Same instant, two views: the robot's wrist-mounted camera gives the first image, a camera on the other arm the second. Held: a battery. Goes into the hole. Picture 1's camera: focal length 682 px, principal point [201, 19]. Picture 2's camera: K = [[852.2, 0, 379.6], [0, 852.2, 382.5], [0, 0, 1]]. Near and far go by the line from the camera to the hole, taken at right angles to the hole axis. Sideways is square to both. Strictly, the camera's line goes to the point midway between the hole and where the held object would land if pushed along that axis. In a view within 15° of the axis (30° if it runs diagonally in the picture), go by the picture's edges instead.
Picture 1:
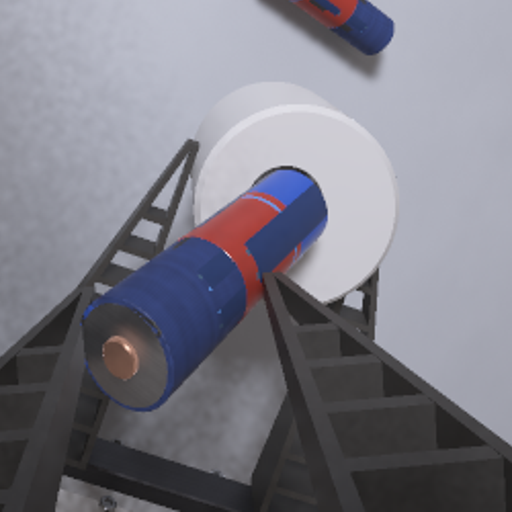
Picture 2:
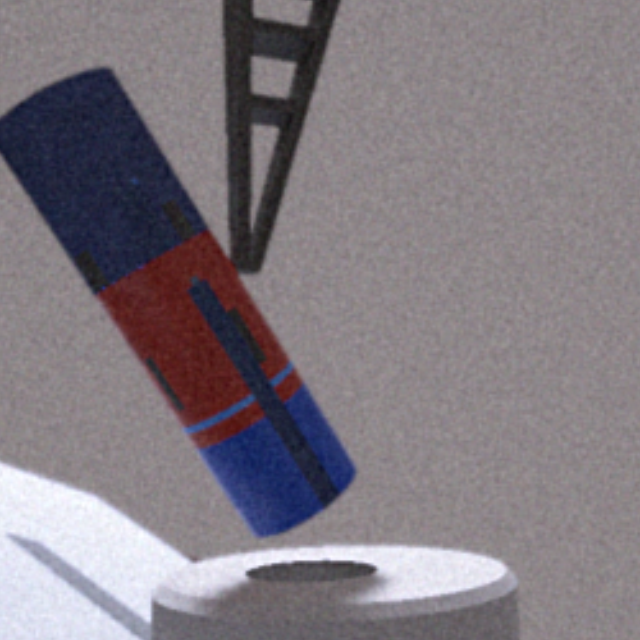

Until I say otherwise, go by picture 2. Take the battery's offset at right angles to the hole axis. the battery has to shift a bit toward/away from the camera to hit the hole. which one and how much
toward, 2.2 mm

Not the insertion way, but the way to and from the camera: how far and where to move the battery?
2.2 mm closer to the camera

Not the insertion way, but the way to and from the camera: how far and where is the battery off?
2.2 mm too far from the camera

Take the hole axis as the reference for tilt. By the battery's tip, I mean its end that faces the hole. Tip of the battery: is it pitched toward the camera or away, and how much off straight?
Away, 16°

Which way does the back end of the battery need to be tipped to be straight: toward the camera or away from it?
The back end needs to be tipped away from the camera.

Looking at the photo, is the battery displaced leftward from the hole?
Yes

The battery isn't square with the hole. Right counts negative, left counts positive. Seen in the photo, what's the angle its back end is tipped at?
30°

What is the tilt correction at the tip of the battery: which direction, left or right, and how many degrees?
Left, 30°

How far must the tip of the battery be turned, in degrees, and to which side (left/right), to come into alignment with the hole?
30 degrees, left
